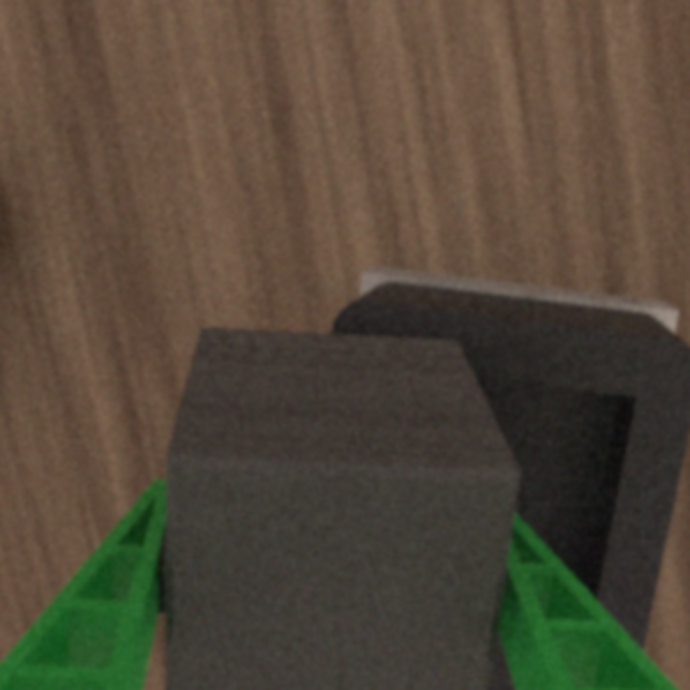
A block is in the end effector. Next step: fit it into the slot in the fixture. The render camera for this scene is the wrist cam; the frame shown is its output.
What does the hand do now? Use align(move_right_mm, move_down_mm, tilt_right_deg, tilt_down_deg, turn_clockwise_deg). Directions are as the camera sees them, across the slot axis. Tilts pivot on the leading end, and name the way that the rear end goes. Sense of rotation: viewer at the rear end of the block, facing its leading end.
align(26.5, 8.3, -10, -9, 2)
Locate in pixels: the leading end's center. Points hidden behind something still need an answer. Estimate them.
[321, 450]
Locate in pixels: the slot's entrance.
[490, 499]
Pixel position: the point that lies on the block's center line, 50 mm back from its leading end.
[331, 605]
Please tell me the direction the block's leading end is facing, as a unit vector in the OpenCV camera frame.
[-0.01, -0.42, 0.91]
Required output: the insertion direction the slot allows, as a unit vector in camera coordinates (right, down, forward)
[0.18, -0.27, 0.95]
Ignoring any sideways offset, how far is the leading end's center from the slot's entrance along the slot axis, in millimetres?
Hard to tell from nearly end-on: about 0 to 19 mm. A side view would help.
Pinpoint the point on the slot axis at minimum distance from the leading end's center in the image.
[489, 509]
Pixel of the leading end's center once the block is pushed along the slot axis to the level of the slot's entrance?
[327, 442]
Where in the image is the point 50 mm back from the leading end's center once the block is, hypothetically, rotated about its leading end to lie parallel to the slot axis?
[252, 542]
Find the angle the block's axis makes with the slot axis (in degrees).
14°
